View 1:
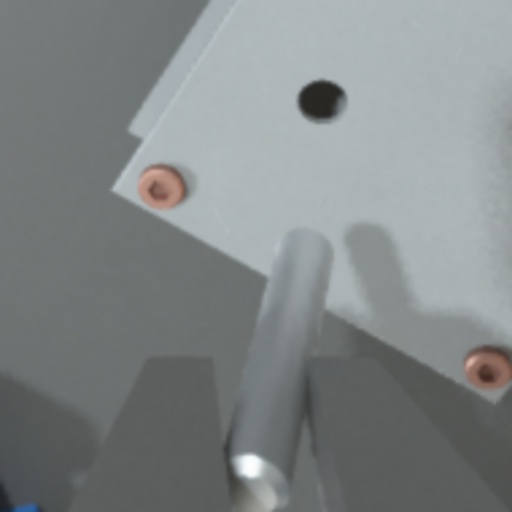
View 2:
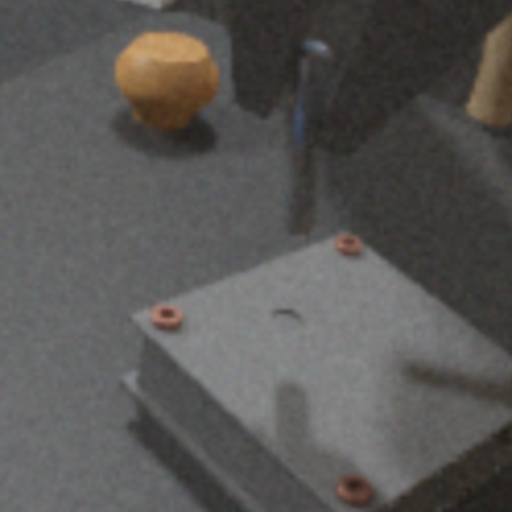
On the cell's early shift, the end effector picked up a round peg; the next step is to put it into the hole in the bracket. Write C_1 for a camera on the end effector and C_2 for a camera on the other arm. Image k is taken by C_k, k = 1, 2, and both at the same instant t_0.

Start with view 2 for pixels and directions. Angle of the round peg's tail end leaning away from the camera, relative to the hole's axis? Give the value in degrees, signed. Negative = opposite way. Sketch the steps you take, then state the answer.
Leading end at (296, 231)
30 mm back along its center line: (309, 91)
If it were straight, that would be at (330, 96)
The difference has a component of 1.2 px further from the camera
At about 2.29 px/mm, that's 1.2 / 2.29 = 0.5 mm
Its tail end leans asin(0.5 / 30) = 1° that way, so its leading end points nearer to the camera
Final answer: 1
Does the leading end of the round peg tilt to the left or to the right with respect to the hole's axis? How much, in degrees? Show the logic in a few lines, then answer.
Leading end at (296, 231)
30 mm back along its center line: (309, 91)
If it were straight, that would be at (330, 96)
The difference has a component of 22.3 px to the left
At about 5.48 px/mm, that's 22.3 / 5.48 = 4.1 mm
Its tail end leans asin(4.1 / 30) = 8° that way, so its leading end points to the right
Final answer: 8° right
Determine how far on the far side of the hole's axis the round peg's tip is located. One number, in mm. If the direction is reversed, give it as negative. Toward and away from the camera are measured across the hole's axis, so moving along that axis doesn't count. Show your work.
View 2: leading end at (296, 231), hole at (288, 319)
View 1: leading end at (306, 246), hole at (322, 102)
Let g be the gap along the axis, d the offset away from view 2's camera, and s the offset to the right in view 2
s ≈ -2.9 mm
In view 2 it looks 17.1 mm out along the axis: 0.8 g + 0.61 d = 17.1
In view 1 it looks 17.3 mm out along the axis: 0.48 g - 0.88 d - 0.05 s = 17.3
Solving: g = 25.6 mm, d = -5.5 mm
Final answer: -5.5
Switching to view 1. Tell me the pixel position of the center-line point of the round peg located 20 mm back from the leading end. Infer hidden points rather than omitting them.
(281, 357)
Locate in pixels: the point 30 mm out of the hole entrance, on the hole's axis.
(327, 227)
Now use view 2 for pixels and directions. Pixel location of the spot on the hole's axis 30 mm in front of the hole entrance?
(319, 203)
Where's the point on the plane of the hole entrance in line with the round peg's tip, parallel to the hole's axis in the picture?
(270, 330)
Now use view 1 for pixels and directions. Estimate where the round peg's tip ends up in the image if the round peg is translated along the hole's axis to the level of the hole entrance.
(305, 137)
